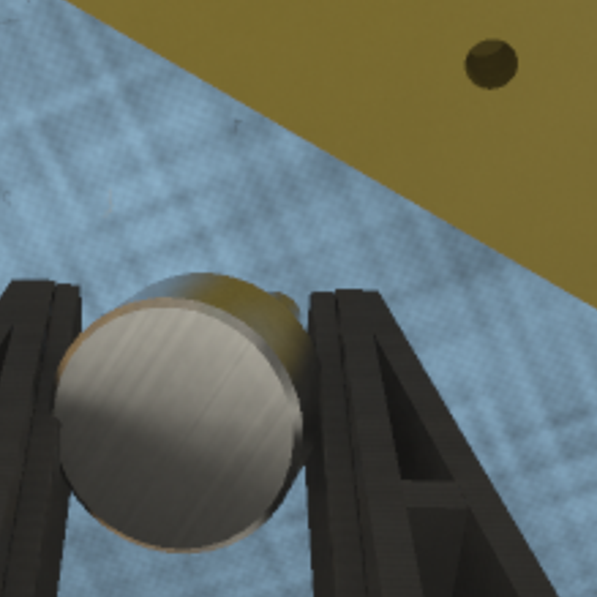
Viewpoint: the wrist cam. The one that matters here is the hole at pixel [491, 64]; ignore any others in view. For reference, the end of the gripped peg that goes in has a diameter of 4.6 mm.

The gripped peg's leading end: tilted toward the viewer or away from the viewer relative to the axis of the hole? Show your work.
Leading end at [273, 319]
30 mm back along its center line: [179, 420]
If it were straight, that would be at [249, 551]
The difference has a component of 119.7 px toward the viewer
At about 13.53 px/mm, that's 119.7 / 13.53 = 8.8 mm
Its rear end leans asin(8.8 / 30) = 17° that way, so its leading end points away from the viewer
Answer: away

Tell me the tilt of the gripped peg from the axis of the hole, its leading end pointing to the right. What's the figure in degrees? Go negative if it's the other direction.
7

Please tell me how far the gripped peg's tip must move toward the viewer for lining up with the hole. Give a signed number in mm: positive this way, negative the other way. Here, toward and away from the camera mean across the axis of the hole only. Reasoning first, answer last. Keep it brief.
Leading end at [273, 319], hole at [491, 64]
Gap along the axis ≈ 38.8 mm
Pushed straight in, it lands at [292, 143]
Its miss has a component of 64.0 px away from the viewer
Scale that way ≈ 8.93 px/mm
Offset = 64.0 / 8.93 = 7.2 mm
Answer: 7.2

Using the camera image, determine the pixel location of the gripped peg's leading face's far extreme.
[275, 346]

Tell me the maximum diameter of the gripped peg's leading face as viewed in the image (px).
57 px

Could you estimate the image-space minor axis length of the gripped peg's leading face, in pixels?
54 px

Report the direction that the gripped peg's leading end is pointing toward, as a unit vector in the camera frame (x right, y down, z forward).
[0.22, -0.12, 0.97]

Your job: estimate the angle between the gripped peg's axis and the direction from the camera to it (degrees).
16 degrees

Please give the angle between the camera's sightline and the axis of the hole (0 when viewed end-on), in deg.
19 degrees

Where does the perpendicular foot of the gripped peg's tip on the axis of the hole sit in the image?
[535, 222]
